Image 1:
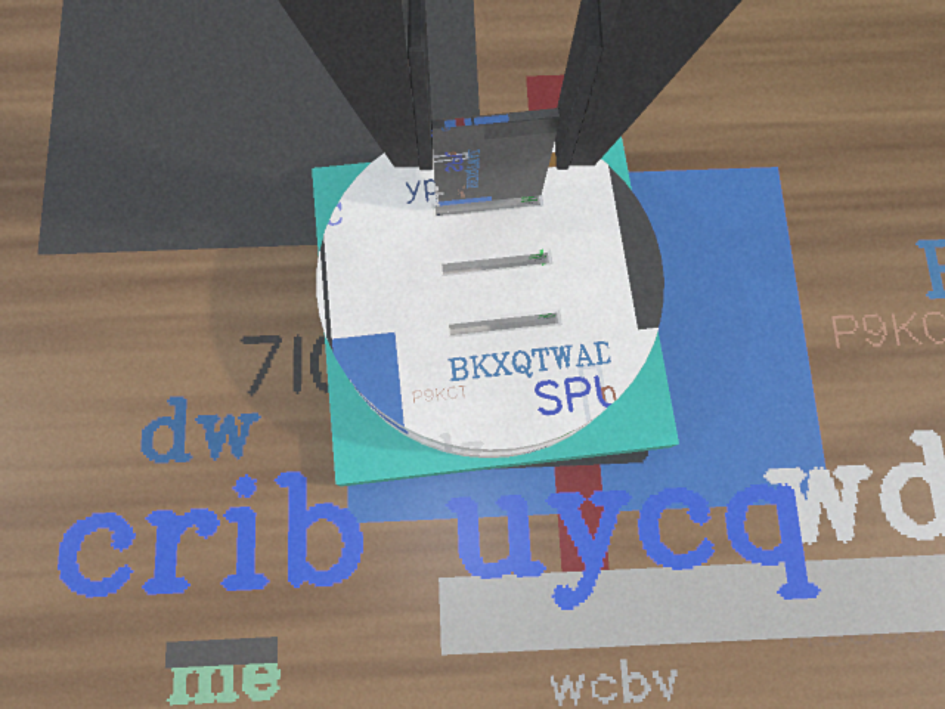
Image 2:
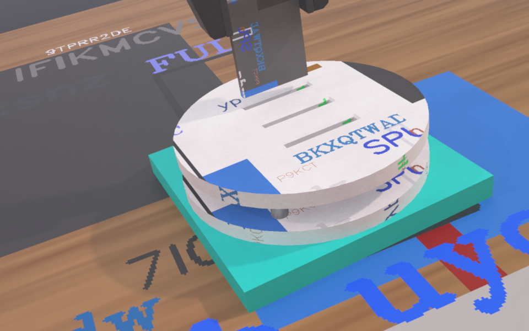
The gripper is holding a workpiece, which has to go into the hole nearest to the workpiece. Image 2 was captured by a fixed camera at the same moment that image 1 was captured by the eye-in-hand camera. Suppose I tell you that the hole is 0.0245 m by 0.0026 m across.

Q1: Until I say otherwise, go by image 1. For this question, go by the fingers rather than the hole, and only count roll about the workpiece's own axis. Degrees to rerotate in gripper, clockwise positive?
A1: +6°

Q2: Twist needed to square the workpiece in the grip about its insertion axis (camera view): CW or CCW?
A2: CW
